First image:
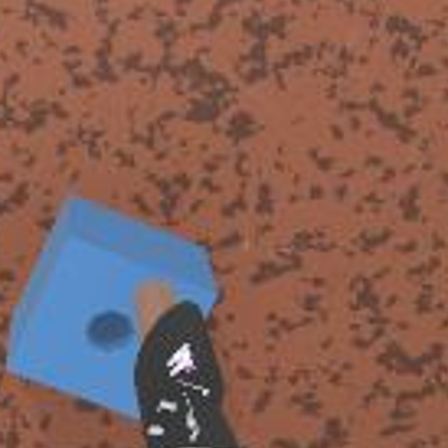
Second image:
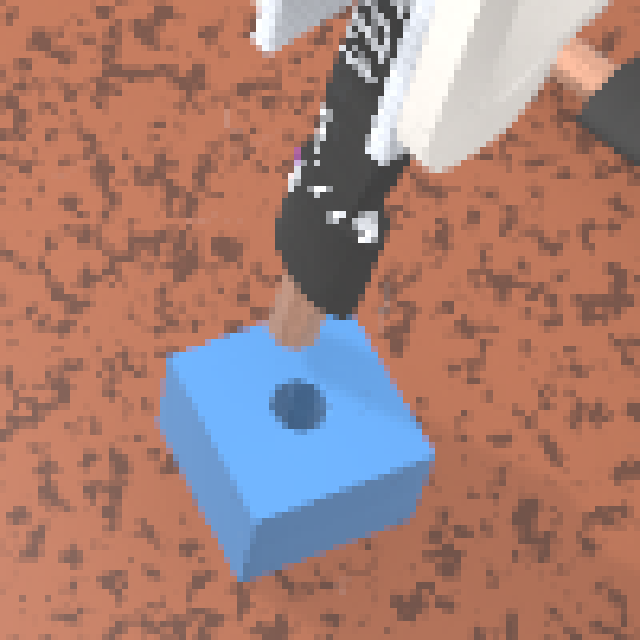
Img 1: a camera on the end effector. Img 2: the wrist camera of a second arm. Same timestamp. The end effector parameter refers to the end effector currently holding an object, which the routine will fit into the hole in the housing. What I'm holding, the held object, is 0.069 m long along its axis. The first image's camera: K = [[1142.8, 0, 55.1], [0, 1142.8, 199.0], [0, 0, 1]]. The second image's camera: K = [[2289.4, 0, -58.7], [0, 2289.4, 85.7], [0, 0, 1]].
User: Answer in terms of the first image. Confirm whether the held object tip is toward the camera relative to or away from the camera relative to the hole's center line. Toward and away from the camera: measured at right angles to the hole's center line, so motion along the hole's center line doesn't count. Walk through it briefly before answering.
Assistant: The first image: tip at [155, 298], hole at [110, 333]
The second image: tip at [292, 327], hole at [300, 405]
Let g be the gap along the axis, d the offset away from the first image's camera, and s the offset to the right in the first image
s ≈ 5.8 mm
In the first image it looks -3.6 mm out along the axis: 0.47 g + 0.88 d - 0.04 s = -3.6
In the second image it looks 7.2 mm out along the axis: 0.5 g - 0.29 d + 0.82 s = 7.2
Solving: g = 2.0 mm, d = -4.9 mm
Answer: toward
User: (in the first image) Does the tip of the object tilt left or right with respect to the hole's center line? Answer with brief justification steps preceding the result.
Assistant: Tip at [155, 298]
20 mm back along its center line: [178, 393]
If it were straight, that would be at [169, 386]
The difference has a component of 8.5 px right
At about 9.79 px/mm, that's 8.5 / 9.79 = 0.9 mm
Its rear end leans asin(0.9 / 20) = 3° that way, so its tip points left
Answer: left
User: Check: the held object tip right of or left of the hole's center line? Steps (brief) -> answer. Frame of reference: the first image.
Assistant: Tip at [155, 298], hole at [110, 333]
Gap along the axis ≈ 2.0 mm
Pushed straight in, it lands at [154, 291]
Its miss has a component of 48.2 px right
Scale that way ≈ 8.26 px/mm
Offset = 48.2 / 8.26 = 5.8 mm
Answer: right
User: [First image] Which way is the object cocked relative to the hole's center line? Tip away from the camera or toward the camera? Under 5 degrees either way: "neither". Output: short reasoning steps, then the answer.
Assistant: Tip at [155, 298]
20 mm back along its center line: [178, 393]
If it were straight, that would be at [169, 386]
The difference has a component of 8.1 px away from the camera
At about 8.47 px/mm, that's 8.1 / 8.47 = 1.0 mm
Its rear end leans asin(1.0 / 20) = 3° that way, so its tip points toward the camera
Answer: neither
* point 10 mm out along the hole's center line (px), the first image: [113, 374]
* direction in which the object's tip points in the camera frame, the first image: [-0.04, -0.40, 0.91]
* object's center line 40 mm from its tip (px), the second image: [382, 88]
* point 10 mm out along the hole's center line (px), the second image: [314, 354]
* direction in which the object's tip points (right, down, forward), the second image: [-0.07, 0.60, 0.80]
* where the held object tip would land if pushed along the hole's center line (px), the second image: [289, 338]
